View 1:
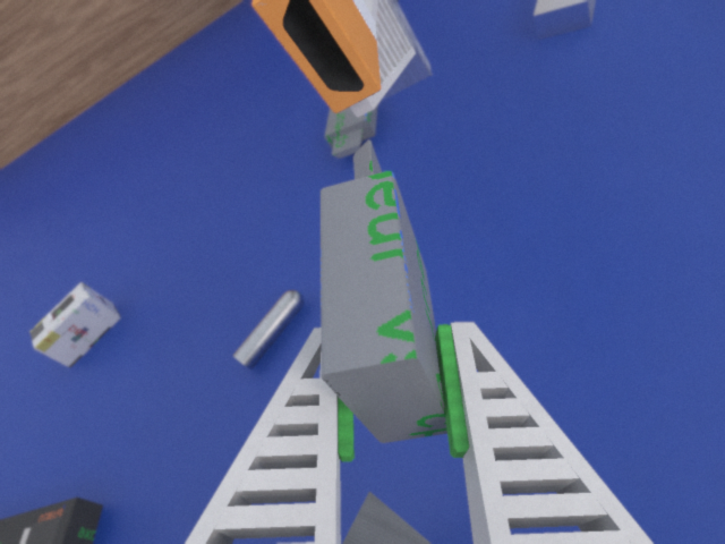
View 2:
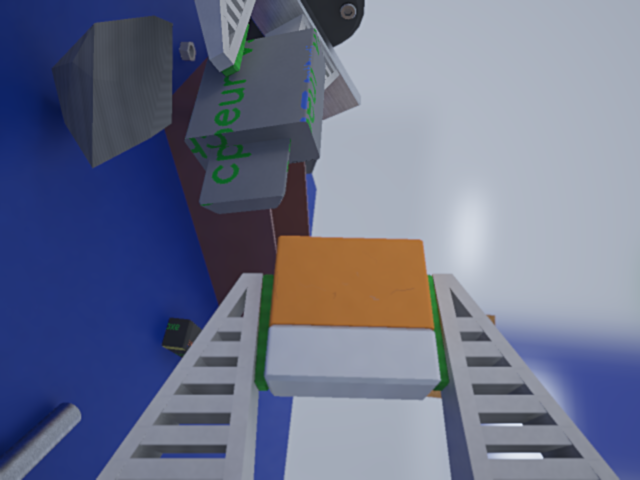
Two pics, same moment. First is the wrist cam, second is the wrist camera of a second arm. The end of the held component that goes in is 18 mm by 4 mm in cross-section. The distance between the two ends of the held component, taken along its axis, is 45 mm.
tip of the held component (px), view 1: (373, 177)
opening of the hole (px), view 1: (321, 51)
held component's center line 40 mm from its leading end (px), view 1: (392, 371)
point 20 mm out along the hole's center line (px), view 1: (319, 127)
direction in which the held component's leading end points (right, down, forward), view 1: [-0.05, -0.80, 0.60]
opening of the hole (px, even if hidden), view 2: (348, 252)
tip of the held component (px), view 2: (243, 205)
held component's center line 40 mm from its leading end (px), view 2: (266, 72)
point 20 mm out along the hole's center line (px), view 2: (347, 168)
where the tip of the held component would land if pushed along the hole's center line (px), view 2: (235, 255)
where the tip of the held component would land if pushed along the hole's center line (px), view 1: (370, 137)
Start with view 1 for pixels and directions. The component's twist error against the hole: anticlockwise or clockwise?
The twist error is clockwise.
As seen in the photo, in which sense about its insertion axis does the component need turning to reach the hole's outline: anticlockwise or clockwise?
anticlockwise
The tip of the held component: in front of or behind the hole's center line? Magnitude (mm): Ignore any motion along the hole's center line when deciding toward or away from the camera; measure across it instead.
behind, 18.7 mm
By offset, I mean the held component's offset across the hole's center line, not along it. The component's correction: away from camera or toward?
Toward the camera.
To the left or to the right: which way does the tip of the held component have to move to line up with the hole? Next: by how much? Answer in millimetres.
left, 8.7 mm
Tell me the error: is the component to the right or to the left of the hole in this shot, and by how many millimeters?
To the right, 8.7 millimeters
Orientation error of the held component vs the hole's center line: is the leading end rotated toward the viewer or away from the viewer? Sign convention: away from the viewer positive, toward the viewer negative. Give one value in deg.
2
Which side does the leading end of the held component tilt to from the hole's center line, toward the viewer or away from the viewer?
away
